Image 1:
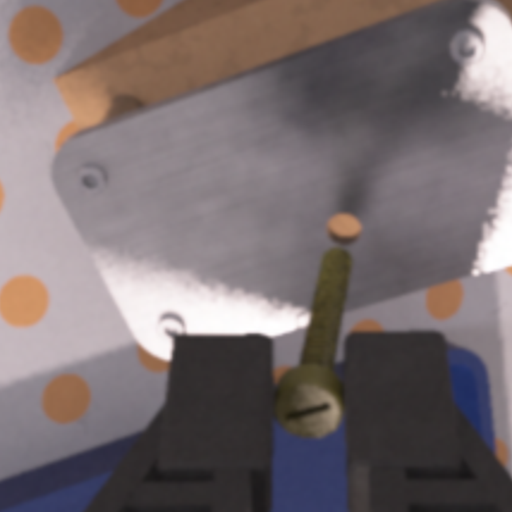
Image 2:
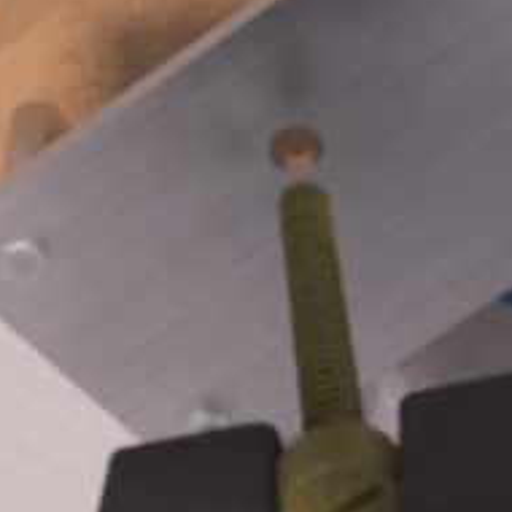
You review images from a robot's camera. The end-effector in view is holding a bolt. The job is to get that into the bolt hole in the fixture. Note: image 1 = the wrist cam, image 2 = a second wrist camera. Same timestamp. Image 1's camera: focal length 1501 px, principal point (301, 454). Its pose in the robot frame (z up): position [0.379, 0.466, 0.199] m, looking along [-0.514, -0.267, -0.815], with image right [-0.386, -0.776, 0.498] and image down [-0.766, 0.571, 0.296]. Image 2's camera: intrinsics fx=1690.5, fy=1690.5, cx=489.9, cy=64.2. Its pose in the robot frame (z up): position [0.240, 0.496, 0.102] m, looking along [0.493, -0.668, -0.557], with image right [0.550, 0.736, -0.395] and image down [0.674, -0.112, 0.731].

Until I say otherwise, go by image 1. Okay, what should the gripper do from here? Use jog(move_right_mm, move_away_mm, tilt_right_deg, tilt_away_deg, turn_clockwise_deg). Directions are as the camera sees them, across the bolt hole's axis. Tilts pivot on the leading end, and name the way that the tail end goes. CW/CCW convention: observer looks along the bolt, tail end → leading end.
jog(0.0, -0.1, 0, 0, 0)

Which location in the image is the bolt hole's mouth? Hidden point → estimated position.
(343, 229)

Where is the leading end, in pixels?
(337, 260)

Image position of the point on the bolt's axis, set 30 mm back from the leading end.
(309, 397)

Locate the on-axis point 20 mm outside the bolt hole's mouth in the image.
(327, 311)

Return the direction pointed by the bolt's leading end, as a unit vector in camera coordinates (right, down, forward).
[0.12, -0.59, 0.80]

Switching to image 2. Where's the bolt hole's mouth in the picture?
(296, 149)

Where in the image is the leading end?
(303, 201)

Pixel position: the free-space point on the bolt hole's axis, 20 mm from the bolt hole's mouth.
(317, 302)

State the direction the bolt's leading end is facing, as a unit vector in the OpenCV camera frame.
[-0.17, -0.49, 0.86]

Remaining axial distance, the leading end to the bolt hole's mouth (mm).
7.6 mm

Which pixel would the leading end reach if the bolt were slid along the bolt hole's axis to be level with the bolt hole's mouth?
(296, 147)

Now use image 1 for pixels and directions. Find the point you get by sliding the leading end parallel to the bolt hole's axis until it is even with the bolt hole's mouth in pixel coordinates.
(343, 230)
